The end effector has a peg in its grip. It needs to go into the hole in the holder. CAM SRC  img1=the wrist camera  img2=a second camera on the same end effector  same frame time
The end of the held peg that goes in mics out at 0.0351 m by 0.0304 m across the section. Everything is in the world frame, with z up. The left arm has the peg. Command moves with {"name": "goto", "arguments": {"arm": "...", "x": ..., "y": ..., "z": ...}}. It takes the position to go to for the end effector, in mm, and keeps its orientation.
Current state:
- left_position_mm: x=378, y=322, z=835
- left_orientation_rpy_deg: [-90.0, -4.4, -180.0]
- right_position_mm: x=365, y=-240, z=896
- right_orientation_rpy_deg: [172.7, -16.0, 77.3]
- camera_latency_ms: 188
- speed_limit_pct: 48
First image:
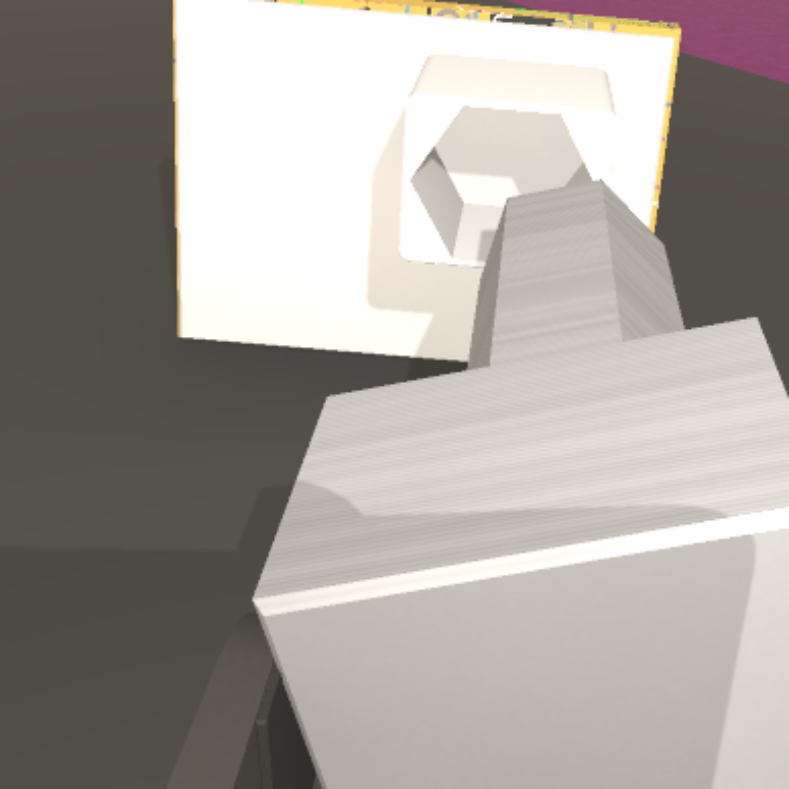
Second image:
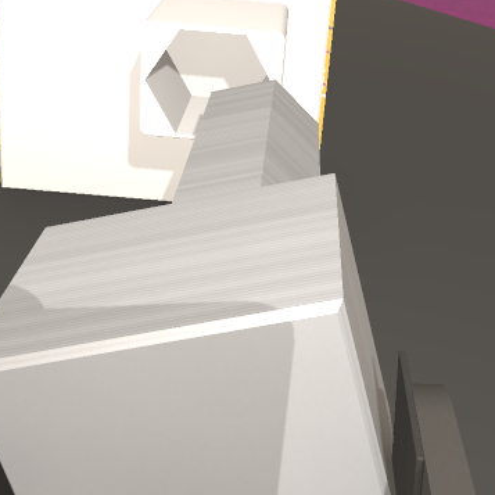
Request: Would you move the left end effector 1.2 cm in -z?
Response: {"name": "goto", "arguments": {"arm": "left", "x": 378, "y": 322, "z": 823}}
